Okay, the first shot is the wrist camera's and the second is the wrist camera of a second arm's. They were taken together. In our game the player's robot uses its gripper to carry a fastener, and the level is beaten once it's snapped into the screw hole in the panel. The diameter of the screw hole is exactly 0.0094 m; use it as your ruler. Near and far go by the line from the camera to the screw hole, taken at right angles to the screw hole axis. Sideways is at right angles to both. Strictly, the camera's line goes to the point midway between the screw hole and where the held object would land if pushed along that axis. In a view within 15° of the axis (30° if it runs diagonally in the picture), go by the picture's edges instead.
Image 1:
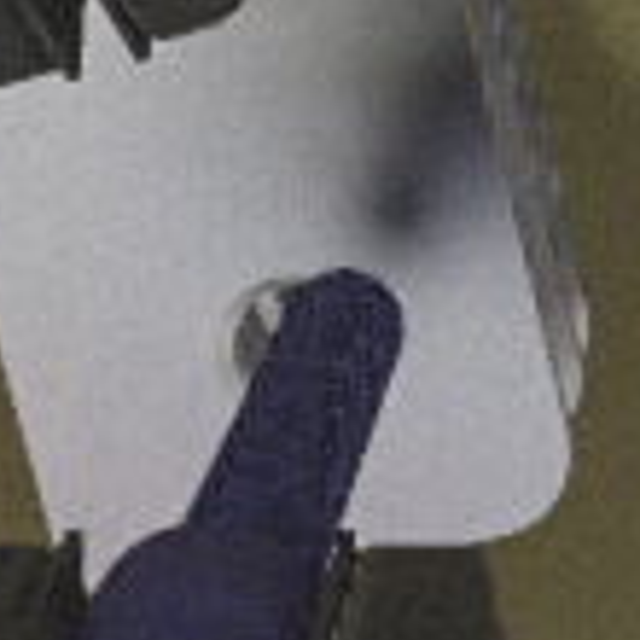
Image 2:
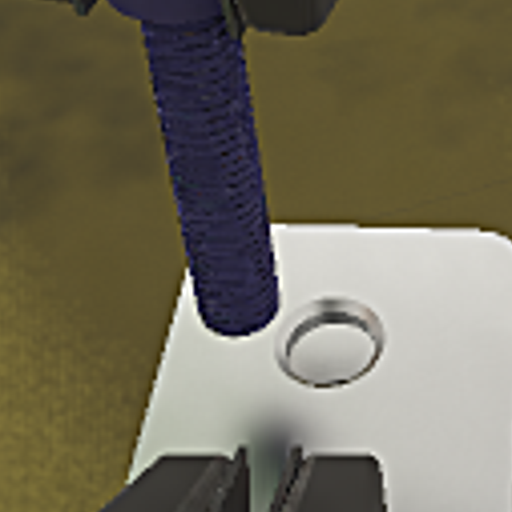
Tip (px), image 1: x=346, y=323
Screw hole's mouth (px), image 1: x=297, y=355
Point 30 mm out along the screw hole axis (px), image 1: x=210, y=532
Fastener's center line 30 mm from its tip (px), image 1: x=254, y=545
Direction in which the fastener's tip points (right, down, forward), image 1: [0.06, -0.23, 0.97]
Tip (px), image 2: x=240, y=308
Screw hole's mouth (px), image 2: x=329, y=341
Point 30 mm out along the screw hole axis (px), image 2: x=291, y=142
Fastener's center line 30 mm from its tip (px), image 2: x=198, y=69
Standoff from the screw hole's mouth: 11.8 mm
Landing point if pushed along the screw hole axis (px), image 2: x=258, y=378
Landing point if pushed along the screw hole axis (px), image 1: x=371, y=268
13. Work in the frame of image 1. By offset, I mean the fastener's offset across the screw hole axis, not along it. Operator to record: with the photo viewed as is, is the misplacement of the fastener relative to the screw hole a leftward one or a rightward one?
Rightward
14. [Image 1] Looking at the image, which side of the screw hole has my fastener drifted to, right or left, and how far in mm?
Right, 2.1 mm
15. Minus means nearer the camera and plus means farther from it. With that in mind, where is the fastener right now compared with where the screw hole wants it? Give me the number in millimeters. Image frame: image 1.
-8.0 mm
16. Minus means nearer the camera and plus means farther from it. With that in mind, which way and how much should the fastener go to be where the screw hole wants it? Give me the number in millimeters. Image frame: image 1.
+8.0 mm
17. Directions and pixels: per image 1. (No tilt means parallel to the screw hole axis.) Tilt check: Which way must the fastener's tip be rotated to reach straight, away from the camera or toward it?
The tip must be rotated 4° away from the camera.
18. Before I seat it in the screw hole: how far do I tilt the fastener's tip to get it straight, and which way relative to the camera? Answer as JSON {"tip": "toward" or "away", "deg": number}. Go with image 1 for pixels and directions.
{"tip": "away", "deg": 4}
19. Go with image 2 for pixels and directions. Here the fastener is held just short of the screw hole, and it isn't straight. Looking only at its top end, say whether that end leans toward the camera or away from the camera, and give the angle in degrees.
Away from the camera, 3°
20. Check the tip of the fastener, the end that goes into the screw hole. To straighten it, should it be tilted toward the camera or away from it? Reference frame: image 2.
Away from it
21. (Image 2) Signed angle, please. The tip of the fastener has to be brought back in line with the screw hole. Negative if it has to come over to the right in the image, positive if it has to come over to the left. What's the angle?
-3°
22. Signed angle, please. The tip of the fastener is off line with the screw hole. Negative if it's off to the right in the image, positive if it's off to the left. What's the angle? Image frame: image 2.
3°
